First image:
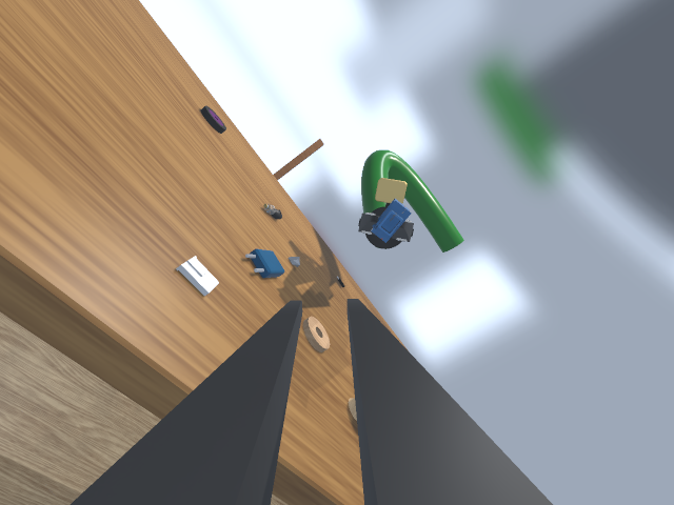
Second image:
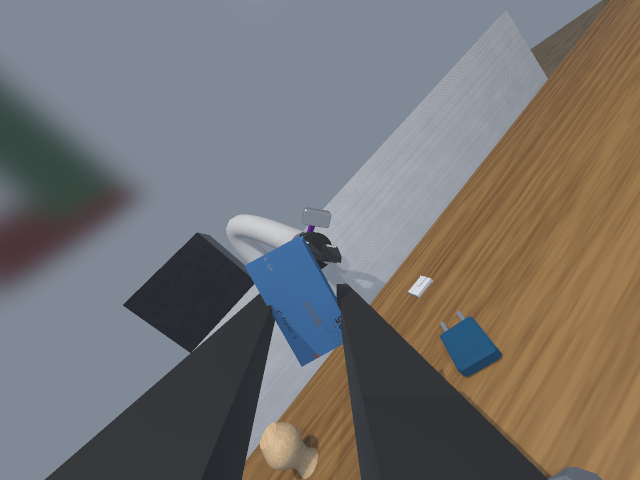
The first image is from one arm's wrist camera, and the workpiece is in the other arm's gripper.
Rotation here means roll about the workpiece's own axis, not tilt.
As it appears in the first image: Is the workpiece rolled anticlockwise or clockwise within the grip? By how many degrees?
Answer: clockwise, 27.2 degrees
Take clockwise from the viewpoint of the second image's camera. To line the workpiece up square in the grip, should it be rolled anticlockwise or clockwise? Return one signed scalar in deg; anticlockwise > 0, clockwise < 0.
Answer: -27.2
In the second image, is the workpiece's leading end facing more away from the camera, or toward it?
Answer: away
